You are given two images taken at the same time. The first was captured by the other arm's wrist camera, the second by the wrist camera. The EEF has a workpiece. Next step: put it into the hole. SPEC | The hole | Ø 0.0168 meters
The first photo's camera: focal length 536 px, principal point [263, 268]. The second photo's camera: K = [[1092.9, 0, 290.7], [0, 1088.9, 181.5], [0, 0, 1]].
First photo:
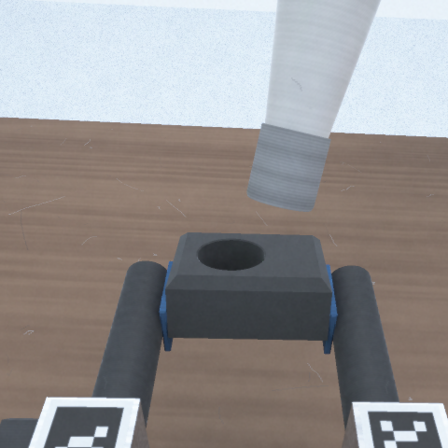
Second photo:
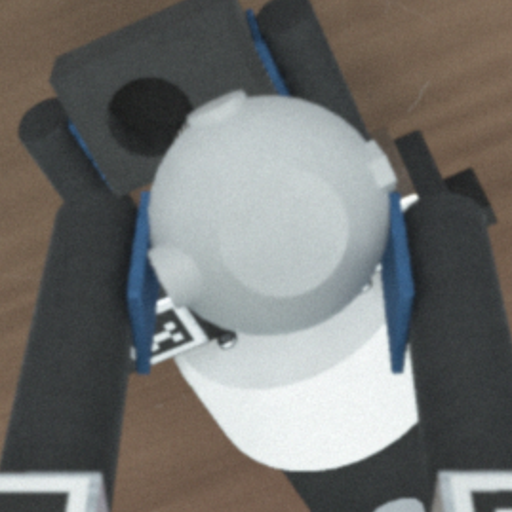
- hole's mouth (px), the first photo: [231, 253]
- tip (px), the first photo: [279, 202]
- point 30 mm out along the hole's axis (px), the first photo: [231, 133]
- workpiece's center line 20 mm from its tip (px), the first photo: [300, 113]
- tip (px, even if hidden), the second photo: [216, 151]
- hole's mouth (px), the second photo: [150, 118]
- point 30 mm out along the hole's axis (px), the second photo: [146, 187]
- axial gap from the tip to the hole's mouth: 16 mm
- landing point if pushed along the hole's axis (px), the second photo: [213, 117]
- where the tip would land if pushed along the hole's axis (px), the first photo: [276, 264]

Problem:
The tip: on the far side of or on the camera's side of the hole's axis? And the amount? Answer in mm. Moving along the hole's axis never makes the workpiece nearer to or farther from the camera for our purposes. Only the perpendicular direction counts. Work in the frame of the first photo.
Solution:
5 mm to the camera's side

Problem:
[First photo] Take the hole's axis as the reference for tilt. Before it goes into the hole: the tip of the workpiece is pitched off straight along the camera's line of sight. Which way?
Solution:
Toward the lens

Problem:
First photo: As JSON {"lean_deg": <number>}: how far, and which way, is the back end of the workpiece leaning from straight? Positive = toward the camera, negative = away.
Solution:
{"lean_deg": -14}

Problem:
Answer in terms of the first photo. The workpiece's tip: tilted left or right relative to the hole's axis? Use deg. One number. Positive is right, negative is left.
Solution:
-11

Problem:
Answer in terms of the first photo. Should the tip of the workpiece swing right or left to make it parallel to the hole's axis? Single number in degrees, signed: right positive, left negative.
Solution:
11
